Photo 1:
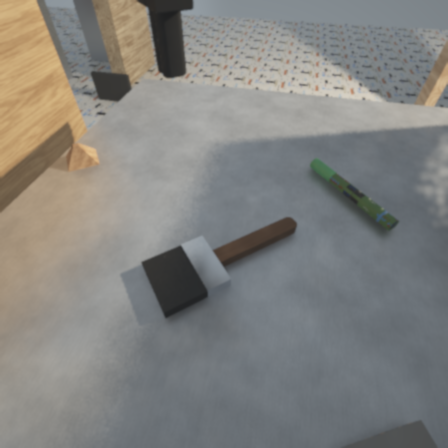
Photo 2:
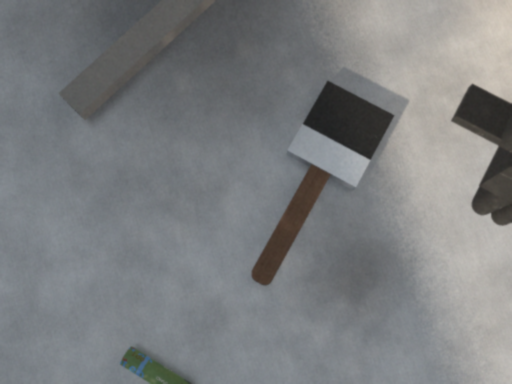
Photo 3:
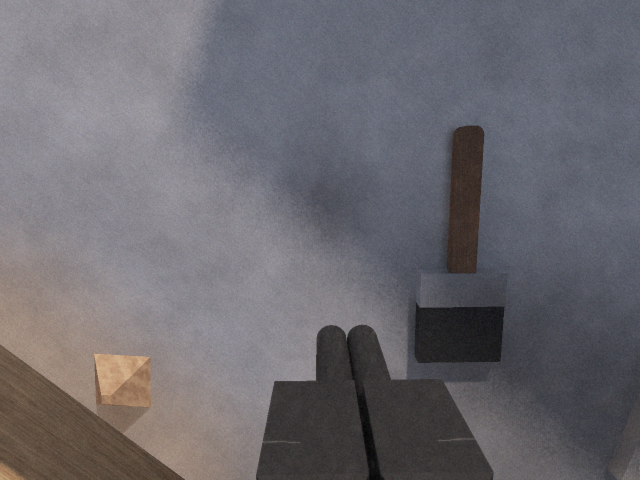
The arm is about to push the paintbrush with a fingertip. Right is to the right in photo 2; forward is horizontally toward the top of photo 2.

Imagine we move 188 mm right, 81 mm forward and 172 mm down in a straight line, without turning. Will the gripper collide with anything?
Yes.
